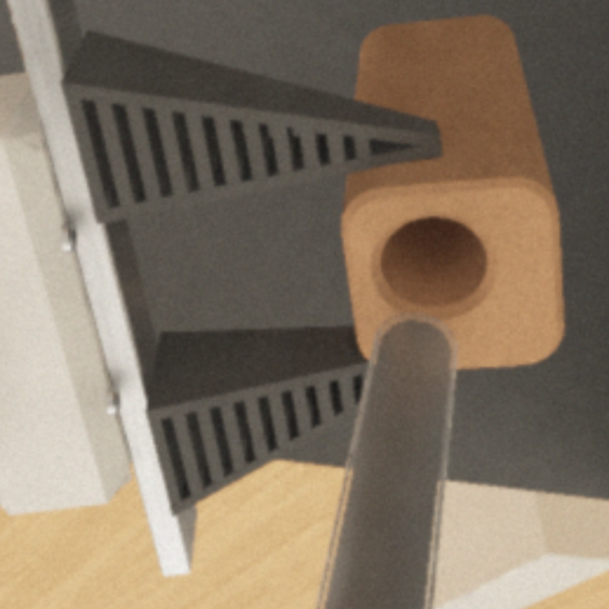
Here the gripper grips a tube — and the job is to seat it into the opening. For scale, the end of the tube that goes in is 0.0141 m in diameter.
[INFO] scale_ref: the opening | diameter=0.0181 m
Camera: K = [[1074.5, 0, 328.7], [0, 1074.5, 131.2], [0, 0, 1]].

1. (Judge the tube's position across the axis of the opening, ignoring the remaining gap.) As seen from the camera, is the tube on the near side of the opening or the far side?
far
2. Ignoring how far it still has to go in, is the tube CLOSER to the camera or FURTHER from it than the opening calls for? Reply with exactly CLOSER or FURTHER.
FURTHER
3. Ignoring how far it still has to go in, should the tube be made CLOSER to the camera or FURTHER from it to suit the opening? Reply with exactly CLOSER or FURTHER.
CLOSER
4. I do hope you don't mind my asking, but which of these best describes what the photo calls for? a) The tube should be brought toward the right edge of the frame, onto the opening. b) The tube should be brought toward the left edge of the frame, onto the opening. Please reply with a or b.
a
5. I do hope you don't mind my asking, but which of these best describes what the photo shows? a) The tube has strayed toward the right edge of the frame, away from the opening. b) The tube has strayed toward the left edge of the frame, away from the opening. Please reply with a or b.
b
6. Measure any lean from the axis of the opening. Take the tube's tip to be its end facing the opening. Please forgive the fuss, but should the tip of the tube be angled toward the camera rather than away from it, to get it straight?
Yes
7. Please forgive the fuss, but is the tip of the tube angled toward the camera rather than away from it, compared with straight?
No
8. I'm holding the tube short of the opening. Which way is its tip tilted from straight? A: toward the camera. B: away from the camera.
B
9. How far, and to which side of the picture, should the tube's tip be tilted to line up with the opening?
5.6° to the left
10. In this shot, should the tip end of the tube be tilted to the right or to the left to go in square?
It should be tilted to the left.
